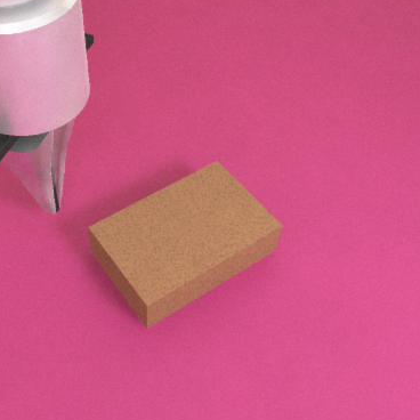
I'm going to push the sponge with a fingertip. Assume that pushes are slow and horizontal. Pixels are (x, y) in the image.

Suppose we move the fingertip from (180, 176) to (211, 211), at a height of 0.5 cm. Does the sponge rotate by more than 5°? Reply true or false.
true
